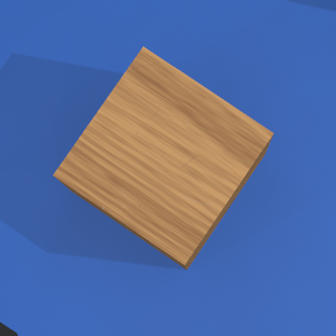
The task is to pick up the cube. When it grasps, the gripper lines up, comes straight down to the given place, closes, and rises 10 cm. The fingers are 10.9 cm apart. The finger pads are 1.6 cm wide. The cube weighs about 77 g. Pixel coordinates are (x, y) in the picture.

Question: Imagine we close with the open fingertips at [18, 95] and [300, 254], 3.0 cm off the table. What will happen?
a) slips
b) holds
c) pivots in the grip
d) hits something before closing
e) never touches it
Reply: b
